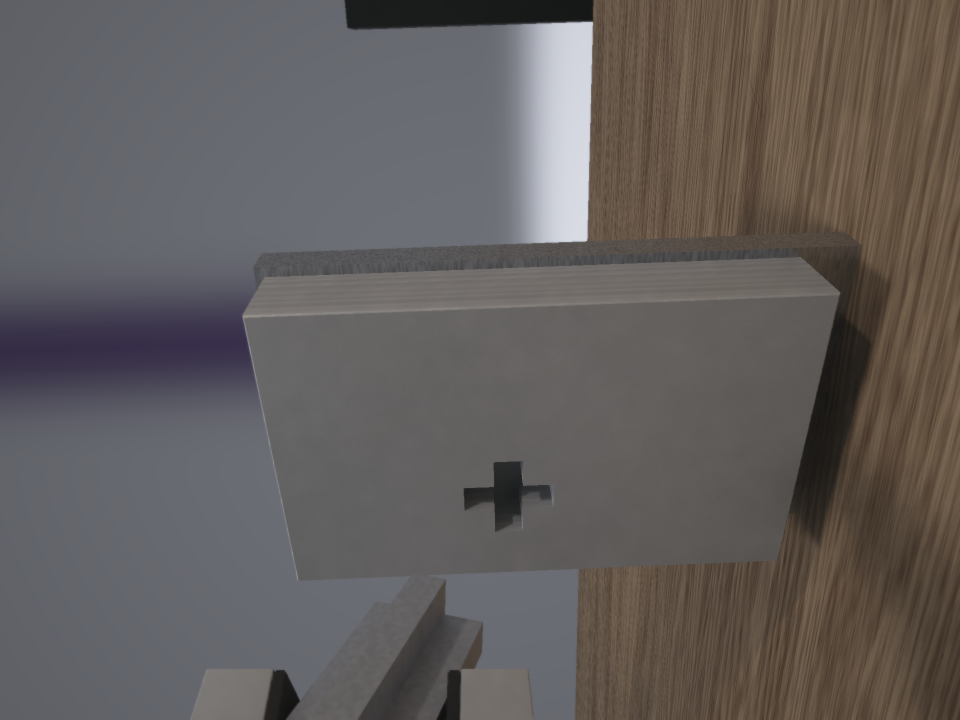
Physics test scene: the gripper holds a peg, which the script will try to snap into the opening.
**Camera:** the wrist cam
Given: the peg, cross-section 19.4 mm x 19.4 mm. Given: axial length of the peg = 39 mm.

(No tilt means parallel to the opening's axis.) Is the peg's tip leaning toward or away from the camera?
It's leaning away from the camera.

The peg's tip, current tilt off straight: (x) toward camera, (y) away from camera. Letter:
y

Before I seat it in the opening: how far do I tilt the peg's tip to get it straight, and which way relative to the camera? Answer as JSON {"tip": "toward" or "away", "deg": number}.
{"tip": "toward", "deg": 17}

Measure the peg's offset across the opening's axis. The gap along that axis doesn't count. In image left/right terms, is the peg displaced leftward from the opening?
Yes

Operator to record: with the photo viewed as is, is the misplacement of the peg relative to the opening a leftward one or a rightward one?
Leftward

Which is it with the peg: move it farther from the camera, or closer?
Move it farther from the camera, 4 mm.

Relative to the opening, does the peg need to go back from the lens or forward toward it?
Back from the lens, 4 mm.

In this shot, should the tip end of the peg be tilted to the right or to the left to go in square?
It should be tilted to the left.

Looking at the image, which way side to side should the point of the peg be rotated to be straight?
Left

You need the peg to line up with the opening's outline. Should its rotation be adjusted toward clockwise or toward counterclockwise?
It should be adjusted toward counterclockwise.
